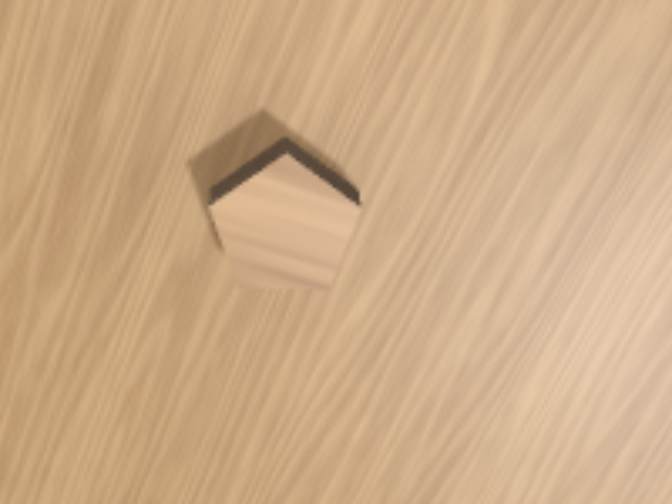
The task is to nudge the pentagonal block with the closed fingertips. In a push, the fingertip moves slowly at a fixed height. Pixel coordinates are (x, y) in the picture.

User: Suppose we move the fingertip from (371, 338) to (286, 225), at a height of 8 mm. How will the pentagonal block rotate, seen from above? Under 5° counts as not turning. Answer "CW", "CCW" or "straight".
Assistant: straight
